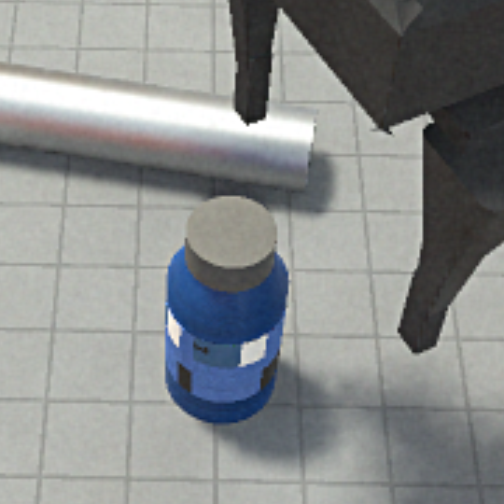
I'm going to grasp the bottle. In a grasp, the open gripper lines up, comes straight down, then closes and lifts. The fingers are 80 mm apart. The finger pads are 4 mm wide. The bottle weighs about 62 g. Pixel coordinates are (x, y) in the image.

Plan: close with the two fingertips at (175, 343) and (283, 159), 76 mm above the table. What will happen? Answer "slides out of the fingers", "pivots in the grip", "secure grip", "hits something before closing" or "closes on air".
secure grip
